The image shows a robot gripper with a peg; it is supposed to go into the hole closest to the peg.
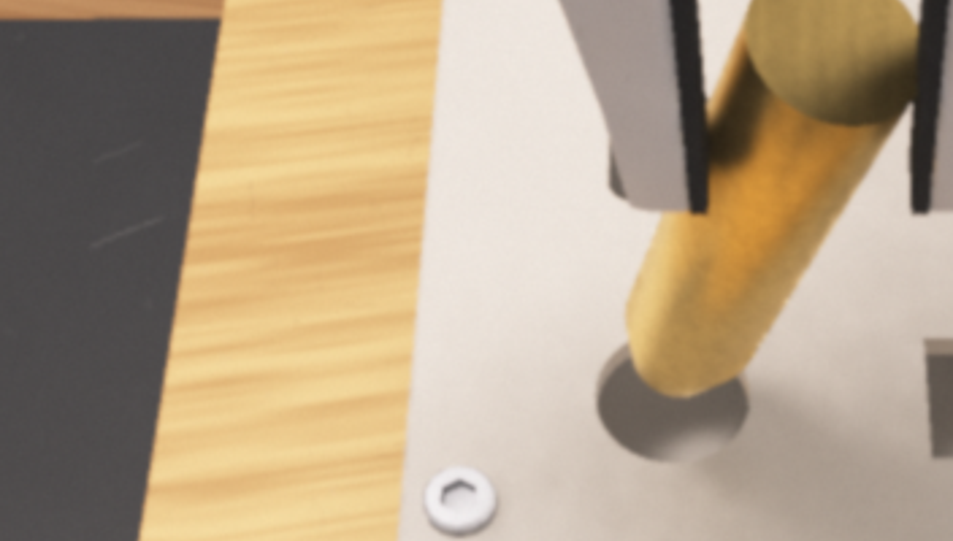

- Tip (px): (675, 355)
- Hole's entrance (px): (673, 395)
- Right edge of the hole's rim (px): (750, 394)
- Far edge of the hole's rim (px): (671, 329)
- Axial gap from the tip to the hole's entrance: 8.4 mm
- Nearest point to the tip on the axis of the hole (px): (672, 345)
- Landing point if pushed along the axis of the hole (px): (676, 404)
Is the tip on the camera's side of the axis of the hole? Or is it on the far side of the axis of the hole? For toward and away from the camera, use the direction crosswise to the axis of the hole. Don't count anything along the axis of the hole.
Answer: Camera's side
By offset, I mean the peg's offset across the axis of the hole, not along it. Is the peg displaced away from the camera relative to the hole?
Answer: No
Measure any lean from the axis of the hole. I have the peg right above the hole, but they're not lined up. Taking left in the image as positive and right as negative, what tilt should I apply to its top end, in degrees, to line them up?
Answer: 12°
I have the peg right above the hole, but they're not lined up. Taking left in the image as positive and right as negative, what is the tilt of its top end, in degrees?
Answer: -12°
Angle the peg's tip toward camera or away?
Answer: toward
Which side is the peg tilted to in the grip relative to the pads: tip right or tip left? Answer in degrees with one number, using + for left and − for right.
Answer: 16
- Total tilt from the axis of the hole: 15°
